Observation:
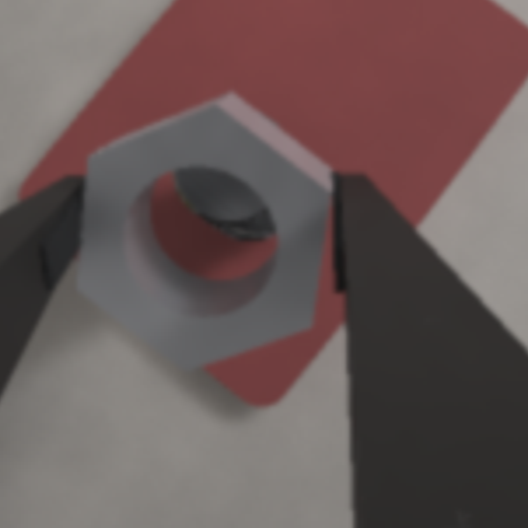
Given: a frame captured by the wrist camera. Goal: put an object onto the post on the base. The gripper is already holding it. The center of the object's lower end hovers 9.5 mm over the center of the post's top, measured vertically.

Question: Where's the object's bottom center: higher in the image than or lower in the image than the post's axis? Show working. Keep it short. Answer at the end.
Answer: Bottom at (217, 214), post at (230, 164)
Gap along the axis ≈ 9.5 mm
Pushed straight on, it lands at (223, 219)
Its miss has a component of 55.3 px down in the image
Scale that way ≈ 5.2 px/mm
Offset = 55.3 / 5.2 = 10.6 mm
Answer: lower
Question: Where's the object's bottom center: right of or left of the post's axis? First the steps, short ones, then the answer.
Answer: Bottom at (217, 214), post at (230, 164)
Gap along the axis ≈ 9.5 mm
Pushed straight on, it lands at (223, 219)
Its miss has a component of 6.1 px left
Scale that way ≈ 5.21 px/mm
Offset = 6.1 / 5.21 = 1.2 mm
Answer: left
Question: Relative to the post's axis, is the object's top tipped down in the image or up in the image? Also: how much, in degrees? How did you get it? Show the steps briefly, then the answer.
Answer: Bottom at (217, 214)
20 mm back along its center line: (200, 242)
If it were straight, that would be at (201, 202)
The difference has a component of 40.3 px down in the image
At about 6.33 px/mm, that's 40.3 / 6.33 = 6.4 mm
Its top leans asin(6.4 / 20) = 19° that way, so its bottom points up in the image
Answer: down, 19°
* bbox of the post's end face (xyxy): [174, 108, 286, 220]
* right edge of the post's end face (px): (286, 164)
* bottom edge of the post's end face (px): (229, 220)
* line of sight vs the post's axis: 11°
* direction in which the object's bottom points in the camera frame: [0.03, -0.07, 1.00]
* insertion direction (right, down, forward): [0.02, 0.25, 0.97]
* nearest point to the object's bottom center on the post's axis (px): (224, 155)
